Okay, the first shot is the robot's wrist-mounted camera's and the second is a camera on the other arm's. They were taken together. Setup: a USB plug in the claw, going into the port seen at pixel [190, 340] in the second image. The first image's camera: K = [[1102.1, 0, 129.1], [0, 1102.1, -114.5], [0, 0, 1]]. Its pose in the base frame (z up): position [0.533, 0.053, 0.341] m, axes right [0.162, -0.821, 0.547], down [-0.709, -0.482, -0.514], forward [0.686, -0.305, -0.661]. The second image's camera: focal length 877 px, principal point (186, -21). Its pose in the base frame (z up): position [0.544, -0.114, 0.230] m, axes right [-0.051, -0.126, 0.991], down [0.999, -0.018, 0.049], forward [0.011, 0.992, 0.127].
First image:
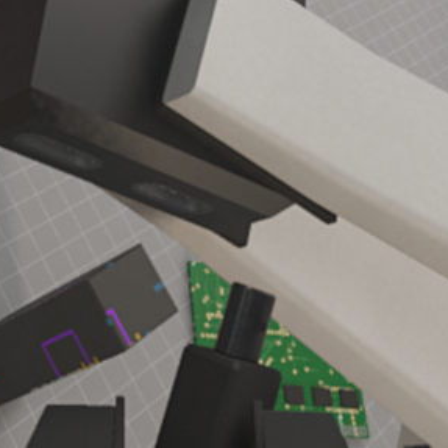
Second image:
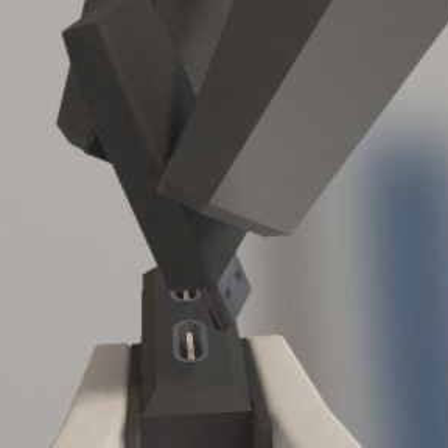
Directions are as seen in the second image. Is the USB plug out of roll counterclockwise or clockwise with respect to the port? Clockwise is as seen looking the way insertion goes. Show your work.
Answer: Across its tip, its midline runs from (225, 310) to (243, 308)
Matched to the port, that would run from (224, 313) to (244, 305)
So it's rolled about 28° clockwise
Answer: Clockwise
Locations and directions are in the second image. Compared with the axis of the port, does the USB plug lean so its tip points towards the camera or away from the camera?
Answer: Away
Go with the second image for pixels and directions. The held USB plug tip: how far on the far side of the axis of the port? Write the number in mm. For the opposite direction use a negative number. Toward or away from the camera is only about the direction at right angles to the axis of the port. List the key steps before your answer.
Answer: The second image: tip at (234, 309), port at (190, 340)
The first image: tip at (255, 288), port at (172, 197)
Let g be the gap along the axis, d the offset away from the second image's camera, and s the offset to the right in the second image
s ≈ 5.6 mm
In the second image it looks 3.3 mm out along the axis: 0.87 g + 0.5 d - 0.01 s = 3.3
In the first image it looks 9.5 mm across the axis (right is positive): -0.76 d + 0.64 s = 9.5
Solving: g = 8.3 mm, d = -7.8 mm
Answer: -7.8
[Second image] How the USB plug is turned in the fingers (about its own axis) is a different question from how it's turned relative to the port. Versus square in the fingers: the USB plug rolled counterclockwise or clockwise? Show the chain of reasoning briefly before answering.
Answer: Across its tip, its midline runs from (225, 310) to (243, 308)
Square in the fingers, that would run from (228, 307) to (241, 311)
So it's rolled about 27° counterclockwise
Answer: Counterclockwise
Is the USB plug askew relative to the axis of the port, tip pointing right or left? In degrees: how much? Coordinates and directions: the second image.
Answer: 21° right
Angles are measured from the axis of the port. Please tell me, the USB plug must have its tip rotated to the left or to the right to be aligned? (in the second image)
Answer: To the left.
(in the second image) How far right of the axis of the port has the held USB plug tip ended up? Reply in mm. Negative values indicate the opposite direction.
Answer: 5.6
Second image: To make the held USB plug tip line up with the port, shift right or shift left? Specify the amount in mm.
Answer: 5.6 mm left
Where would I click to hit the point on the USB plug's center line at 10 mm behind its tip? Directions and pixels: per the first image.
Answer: (227, 387)
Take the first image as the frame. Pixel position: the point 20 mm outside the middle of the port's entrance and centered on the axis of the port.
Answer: (151, 395)
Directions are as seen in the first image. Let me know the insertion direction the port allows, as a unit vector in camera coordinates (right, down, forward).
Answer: [0.13, -0.80, 0.58]
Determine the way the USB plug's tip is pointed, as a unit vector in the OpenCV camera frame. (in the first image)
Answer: [0.32, -0.90, 0.29]
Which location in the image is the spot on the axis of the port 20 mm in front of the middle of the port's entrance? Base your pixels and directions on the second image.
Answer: (185, 191)
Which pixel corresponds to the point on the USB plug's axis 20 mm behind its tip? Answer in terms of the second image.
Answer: (169, 160)
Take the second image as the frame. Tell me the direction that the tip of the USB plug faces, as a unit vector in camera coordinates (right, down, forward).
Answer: [0.38, 0.91, 0.15]
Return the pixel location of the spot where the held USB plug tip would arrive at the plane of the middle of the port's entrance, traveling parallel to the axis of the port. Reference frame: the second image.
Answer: (236, 374)
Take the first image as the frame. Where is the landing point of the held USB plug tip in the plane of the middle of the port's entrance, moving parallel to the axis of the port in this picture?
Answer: (259, 210)
